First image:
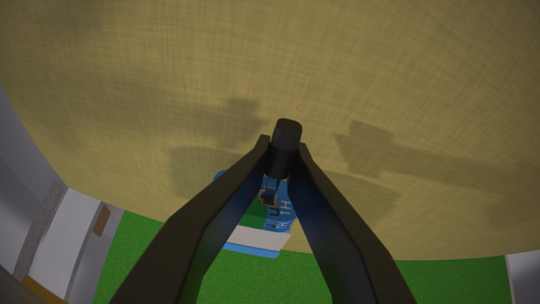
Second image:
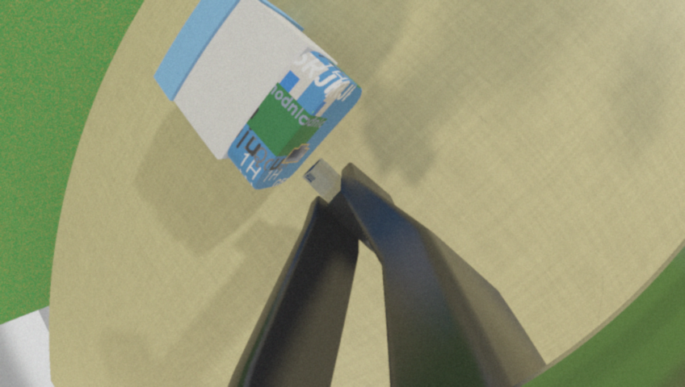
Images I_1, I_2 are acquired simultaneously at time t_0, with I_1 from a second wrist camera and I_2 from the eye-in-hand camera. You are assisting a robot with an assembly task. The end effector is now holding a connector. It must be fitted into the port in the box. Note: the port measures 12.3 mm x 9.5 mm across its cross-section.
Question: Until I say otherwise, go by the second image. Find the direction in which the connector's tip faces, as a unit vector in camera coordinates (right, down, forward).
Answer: [-0.72, -0.70, -0.05]
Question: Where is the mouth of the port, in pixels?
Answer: (295,155)
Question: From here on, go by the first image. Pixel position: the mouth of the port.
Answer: (269,196)
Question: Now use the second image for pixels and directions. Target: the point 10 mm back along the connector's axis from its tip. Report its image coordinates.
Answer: (329,185)
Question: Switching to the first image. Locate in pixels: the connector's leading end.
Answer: (270,188)
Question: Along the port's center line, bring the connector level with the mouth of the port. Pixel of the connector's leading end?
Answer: (268,194)
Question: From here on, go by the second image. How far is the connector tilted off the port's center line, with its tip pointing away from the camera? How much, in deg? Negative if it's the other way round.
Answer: -11
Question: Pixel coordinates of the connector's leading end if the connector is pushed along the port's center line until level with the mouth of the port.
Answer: (298,153)
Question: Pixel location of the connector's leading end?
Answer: (311,168)
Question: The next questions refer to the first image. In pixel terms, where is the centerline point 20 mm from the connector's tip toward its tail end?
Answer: (277,164)
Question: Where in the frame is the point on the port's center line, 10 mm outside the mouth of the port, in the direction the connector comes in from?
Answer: (272,188)
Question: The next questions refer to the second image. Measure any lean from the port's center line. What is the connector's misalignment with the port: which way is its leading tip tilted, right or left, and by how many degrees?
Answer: Left, 3 degrees
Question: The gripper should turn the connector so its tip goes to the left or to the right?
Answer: So the tip goes to the right.
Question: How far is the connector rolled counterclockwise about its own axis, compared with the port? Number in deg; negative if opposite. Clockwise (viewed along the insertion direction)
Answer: 0
